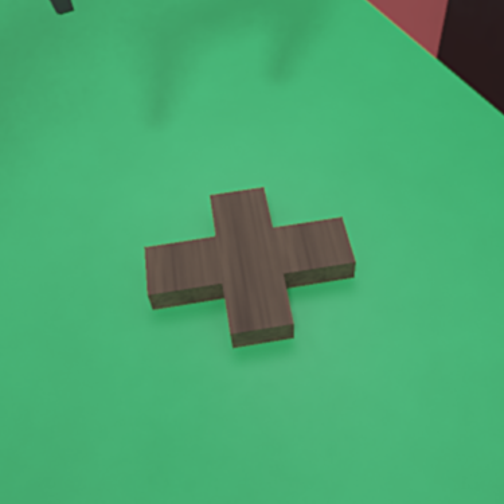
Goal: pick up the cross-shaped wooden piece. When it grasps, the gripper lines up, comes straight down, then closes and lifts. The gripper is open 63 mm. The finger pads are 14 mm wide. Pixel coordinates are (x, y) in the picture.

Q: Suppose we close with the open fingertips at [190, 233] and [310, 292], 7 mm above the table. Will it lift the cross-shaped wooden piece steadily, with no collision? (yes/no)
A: yes
